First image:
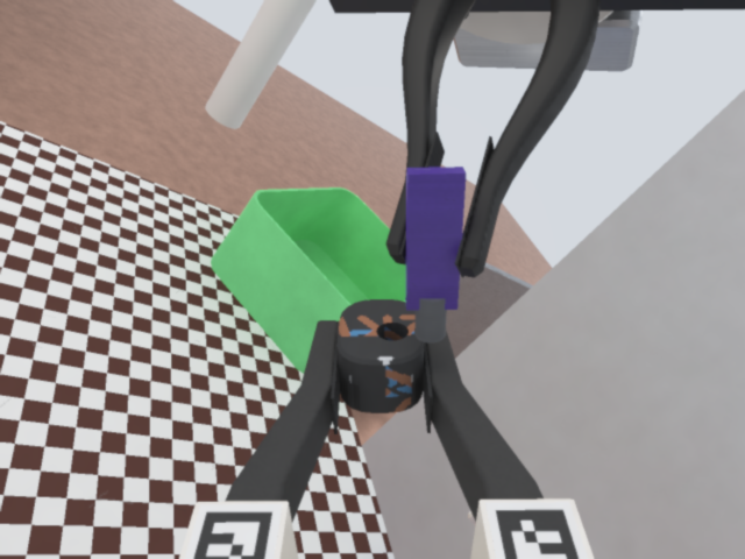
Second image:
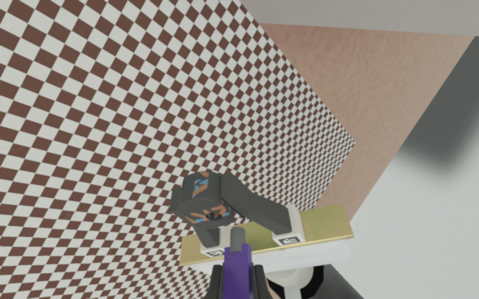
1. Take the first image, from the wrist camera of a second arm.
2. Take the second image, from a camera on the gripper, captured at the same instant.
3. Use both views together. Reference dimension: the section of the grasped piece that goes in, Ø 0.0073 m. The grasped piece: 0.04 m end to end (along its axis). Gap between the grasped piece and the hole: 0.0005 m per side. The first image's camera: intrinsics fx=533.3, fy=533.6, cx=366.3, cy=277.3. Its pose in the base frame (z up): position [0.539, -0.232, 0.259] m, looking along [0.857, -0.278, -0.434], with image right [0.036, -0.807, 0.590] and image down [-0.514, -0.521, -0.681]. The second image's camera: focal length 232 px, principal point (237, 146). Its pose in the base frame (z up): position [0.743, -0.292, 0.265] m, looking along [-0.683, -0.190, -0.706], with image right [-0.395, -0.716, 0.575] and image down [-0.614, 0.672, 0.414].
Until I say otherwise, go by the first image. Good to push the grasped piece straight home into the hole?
Not yet. Move the grasped piece 9.3 mm left and 8.0 mm to the far side. Then push it straight in.
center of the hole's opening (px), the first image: (392, 331)
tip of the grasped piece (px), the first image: (429, 334)
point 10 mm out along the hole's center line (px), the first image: (392, 297)
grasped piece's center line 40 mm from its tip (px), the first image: (435, 170)
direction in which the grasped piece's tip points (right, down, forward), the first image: [0.03, 0.88, 0.48]
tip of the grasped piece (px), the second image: (237, 229)
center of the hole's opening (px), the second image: (214, 216)
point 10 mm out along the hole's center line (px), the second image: (212, 236)
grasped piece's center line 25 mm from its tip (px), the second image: (237, 288)
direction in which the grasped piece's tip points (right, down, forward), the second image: [0.00, -0.71, 0.70]
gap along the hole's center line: 4.7 mm
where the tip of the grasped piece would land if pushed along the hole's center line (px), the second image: (237, 220)
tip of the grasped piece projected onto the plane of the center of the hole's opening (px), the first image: (429, 350)
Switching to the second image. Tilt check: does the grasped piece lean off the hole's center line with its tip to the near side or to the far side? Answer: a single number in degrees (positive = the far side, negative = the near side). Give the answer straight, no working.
0
